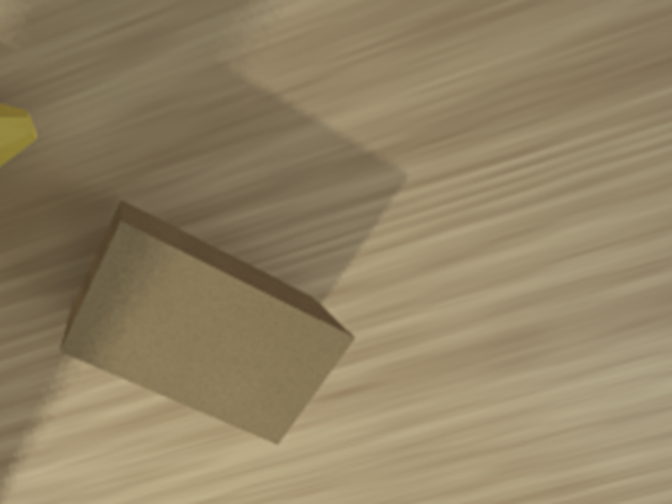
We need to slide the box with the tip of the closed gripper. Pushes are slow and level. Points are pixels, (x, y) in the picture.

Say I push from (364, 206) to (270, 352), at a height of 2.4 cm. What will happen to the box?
It slides, and turns clockwise by about 30° (seen from above).
